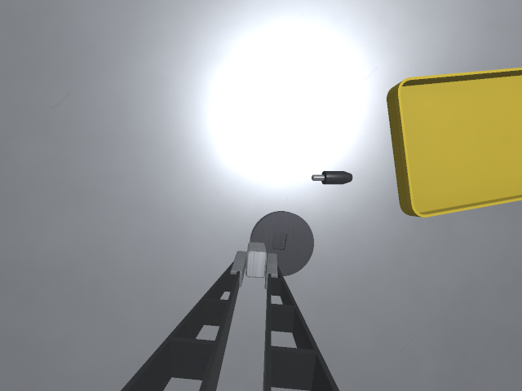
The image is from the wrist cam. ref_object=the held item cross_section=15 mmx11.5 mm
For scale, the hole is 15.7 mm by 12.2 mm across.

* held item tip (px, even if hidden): (255,252)
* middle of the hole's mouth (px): (279,240)
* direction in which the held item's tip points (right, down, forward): [-0.04, -0.01, 1.00]
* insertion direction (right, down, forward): [-0.13, -0.02, 0.99]
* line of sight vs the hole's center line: 17°
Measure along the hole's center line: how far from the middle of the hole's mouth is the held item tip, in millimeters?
Hard to tell at this size: roughly 30 to 51 mm. A closer look would help.
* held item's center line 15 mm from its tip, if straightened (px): (258,259)
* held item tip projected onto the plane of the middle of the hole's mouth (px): (251,241)
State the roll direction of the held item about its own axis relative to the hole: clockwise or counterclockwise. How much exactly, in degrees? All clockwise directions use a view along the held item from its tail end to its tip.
4° counterclockwise
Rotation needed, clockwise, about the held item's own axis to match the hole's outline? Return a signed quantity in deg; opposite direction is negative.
4
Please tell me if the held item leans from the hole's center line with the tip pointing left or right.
right
